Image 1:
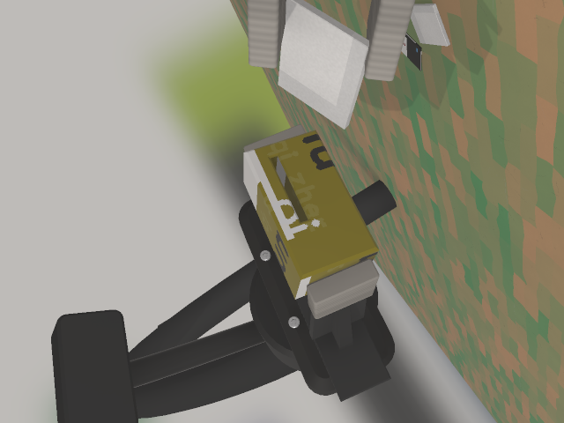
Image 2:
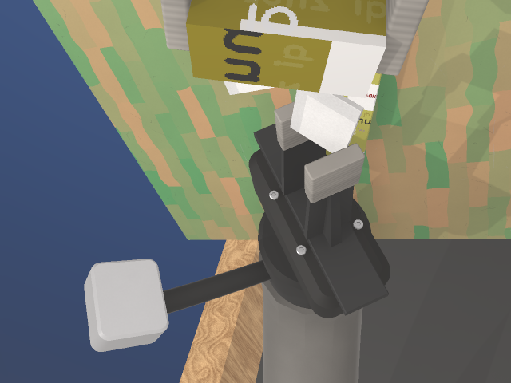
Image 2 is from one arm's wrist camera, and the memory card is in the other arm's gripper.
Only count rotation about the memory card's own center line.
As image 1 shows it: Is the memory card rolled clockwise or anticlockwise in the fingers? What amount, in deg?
31° clockwise
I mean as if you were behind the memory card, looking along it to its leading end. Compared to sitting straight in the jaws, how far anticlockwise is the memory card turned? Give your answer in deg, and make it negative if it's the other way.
-31
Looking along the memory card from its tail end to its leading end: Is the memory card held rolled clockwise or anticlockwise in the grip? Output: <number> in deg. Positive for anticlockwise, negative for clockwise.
-31
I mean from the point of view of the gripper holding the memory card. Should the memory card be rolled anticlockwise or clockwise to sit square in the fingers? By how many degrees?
31° anticlockwise
